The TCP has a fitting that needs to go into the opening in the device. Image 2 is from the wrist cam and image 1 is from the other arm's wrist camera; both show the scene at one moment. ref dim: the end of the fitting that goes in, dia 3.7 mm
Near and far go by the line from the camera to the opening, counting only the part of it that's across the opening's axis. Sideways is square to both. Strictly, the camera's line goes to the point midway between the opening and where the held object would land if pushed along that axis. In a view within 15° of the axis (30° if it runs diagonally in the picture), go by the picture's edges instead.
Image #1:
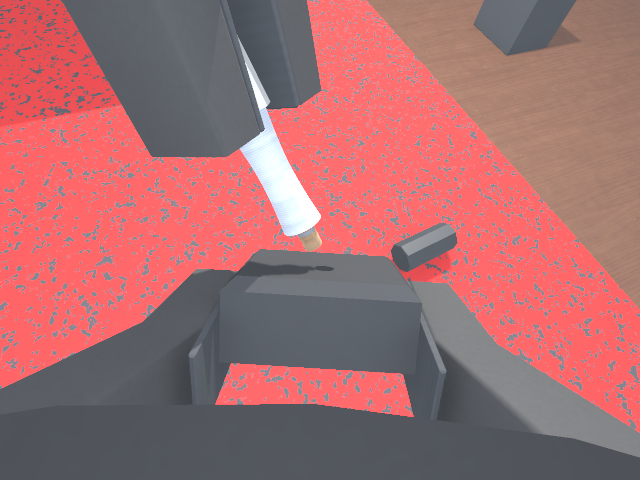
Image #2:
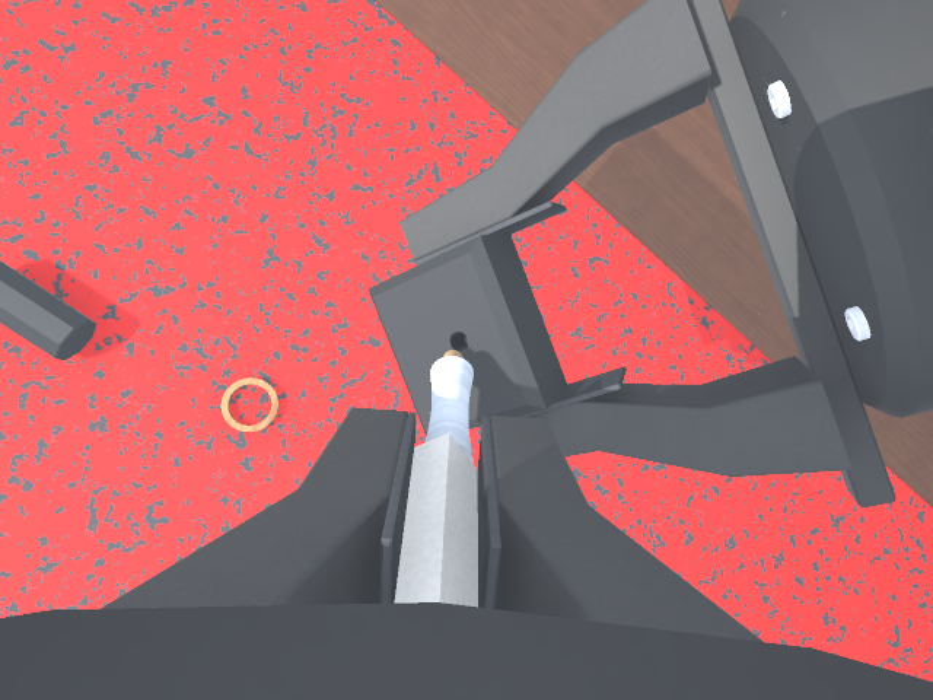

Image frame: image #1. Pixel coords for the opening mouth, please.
(324, 268)
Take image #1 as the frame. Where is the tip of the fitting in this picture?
(314, 246)
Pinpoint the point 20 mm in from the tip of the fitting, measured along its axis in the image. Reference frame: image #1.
(266, 157)
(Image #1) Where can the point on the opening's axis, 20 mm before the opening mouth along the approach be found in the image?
(329, 169)
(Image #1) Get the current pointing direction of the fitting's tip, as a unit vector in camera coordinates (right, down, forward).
[0.42, 0.81, 0.40]
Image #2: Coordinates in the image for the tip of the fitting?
(453, 357)
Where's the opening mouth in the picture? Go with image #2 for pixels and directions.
(459, 341)
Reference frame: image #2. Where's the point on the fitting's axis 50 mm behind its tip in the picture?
(439, 590)
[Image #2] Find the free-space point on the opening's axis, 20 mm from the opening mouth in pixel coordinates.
(402, 367)
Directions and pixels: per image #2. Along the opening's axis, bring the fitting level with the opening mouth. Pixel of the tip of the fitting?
(464, 352)
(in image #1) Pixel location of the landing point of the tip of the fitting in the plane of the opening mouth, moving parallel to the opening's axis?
(313, 268)
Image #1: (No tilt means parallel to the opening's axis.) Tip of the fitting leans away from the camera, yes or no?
Yes
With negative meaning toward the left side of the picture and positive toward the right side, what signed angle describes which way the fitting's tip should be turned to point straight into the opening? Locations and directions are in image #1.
-28°
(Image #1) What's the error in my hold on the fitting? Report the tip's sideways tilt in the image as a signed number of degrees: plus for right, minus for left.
28°
